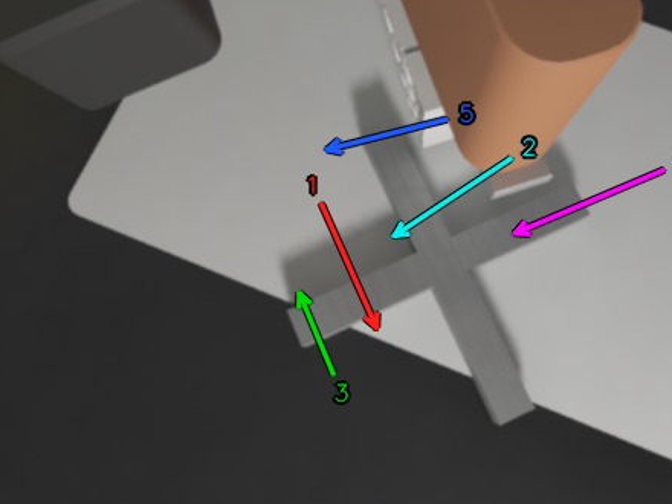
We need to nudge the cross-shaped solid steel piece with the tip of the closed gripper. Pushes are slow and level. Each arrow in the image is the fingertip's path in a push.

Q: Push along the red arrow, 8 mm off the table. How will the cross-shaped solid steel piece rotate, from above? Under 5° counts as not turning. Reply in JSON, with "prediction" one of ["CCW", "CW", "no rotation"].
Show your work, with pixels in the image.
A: The push goes from (321, 204) to (376, 327).
In the image, it goes mostly down.
The center of mass is at (440, 264).
The push's line passes left of the center of mass.
Pushing down, left of the center of mass, turns it counterclockwise.
Answer: {"prediction": "CCW"}
